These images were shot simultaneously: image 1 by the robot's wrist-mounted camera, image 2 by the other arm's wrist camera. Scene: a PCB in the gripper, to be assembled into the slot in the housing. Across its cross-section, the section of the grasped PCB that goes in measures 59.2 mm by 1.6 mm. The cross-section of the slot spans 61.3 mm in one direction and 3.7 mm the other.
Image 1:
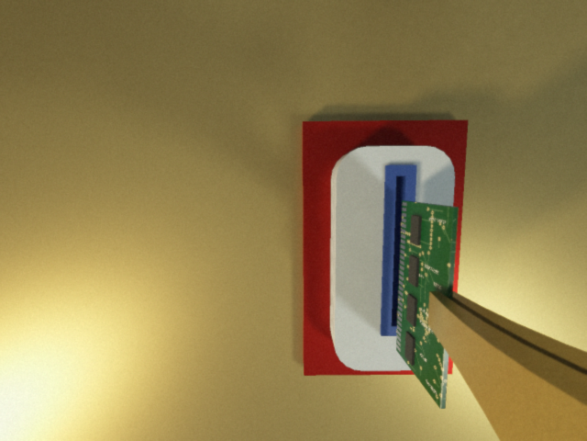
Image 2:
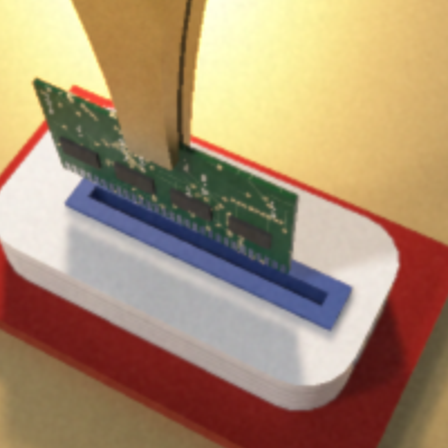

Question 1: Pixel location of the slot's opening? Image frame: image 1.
(398, 253)
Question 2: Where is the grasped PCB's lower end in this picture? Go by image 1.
(400, 277)
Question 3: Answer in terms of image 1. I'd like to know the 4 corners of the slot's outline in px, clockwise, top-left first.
(396, 175), (406, 175), (400, 326), (391, 326)
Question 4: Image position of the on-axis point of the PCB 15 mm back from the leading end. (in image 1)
(419, 290)
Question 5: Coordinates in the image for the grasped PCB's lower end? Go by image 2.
(172, 217)
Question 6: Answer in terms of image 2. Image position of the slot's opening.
(204, 243)
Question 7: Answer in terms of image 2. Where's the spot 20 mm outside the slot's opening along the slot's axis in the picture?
(202, 193)
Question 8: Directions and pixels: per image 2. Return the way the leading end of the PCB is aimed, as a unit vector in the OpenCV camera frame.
[0.04, 0.41, 0.91]
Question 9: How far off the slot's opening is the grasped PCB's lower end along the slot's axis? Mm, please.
4.5 mm
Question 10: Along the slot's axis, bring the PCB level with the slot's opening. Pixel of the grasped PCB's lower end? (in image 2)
(173, 227)
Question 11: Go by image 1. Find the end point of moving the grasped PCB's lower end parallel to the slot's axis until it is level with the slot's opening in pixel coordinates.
(396, 273)
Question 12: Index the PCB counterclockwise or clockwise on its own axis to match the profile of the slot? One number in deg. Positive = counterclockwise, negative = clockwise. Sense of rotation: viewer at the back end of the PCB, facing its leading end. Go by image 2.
1
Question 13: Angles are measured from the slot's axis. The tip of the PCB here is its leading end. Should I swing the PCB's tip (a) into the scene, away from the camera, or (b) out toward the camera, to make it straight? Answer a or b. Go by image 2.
b
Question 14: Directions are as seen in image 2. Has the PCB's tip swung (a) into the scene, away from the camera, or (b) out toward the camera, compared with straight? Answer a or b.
a
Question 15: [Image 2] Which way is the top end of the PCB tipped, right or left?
It's tipped left.
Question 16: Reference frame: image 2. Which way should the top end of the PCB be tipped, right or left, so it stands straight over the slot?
It should be tipped right.
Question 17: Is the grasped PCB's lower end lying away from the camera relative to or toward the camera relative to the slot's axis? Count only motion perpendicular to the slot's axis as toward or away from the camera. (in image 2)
away
